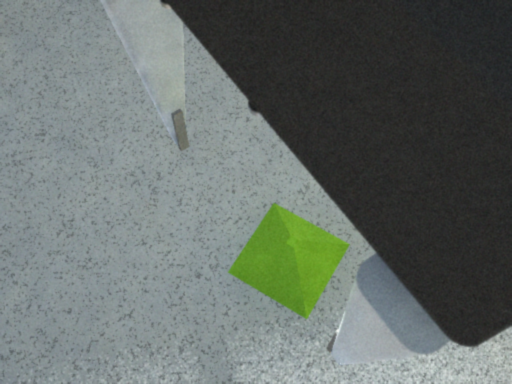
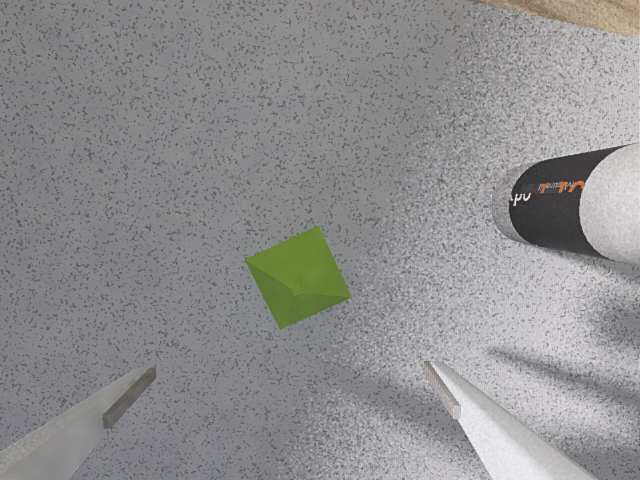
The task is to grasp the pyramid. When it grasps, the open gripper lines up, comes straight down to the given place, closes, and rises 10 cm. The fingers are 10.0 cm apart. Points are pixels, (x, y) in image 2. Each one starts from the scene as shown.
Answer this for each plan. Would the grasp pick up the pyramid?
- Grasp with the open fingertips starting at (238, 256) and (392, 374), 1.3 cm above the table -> No
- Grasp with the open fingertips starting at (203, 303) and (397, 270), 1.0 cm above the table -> No
